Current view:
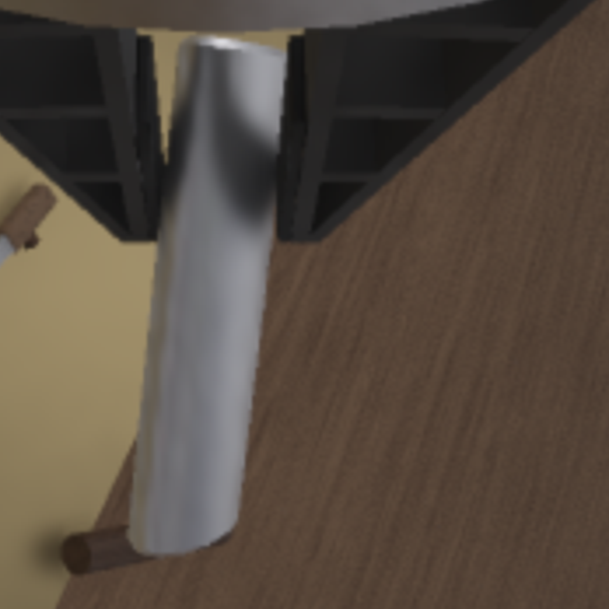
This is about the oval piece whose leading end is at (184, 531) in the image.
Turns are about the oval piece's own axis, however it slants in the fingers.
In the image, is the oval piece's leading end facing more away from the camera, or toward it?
away
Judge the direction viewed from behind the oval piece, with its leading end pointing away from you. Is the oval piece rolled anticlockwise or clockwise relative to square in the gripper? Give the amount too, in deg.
clockwise, 23°
